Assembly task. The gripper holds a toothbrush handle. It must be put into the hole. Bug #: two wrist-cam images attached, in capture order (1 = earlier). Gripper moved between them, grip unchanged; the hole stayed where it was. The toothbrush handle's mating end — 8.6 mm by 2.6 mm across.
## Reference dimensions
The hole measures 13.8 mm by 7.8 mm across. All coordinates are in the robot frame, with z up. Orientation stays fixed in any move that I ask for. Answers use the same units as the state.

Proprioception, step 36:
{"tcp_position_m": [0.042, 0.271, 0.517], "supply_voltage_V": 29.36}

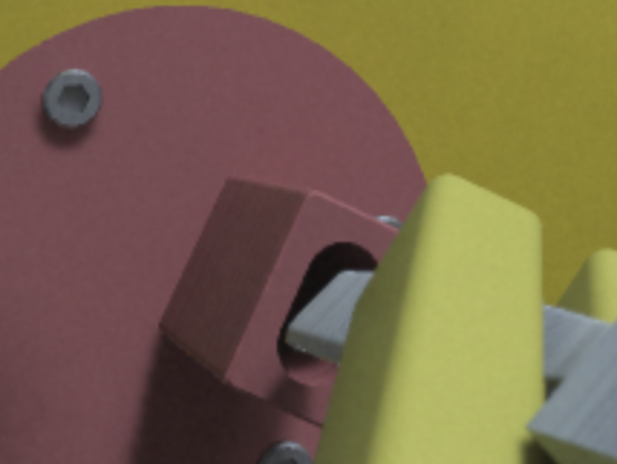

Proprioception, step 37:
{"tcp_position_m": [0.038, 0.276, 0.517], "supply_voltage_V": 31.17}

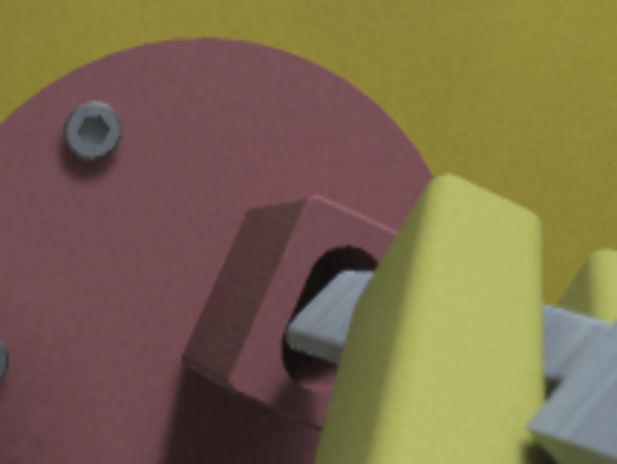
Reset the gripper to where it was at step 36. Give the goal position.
[0.042, 0.271, 0.517]

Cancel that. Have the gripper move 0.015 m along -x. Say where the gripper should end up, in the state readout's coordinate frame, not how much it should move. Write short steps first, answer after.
Now at [0.038, 0.276, 0.517]
Move by [-0.015, 0.000, 0.000]
x: 0.038 - 0.015 = 0.023
y: 0.276 + 0.000 = 0.276
z: 0.517 + 0.000 = 0.517
Final answer: [0.023, 0.276, 0.517]
